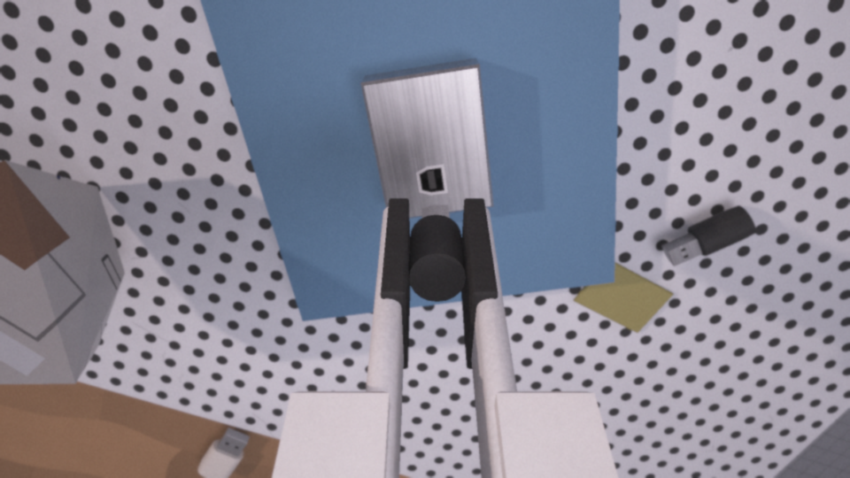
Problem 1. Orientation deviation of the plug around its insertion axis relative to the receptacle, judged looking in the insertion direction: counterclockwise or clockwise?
clockwise

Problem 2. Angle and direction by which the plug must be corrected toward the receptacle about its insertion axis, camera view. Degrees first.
9° counterclockwise
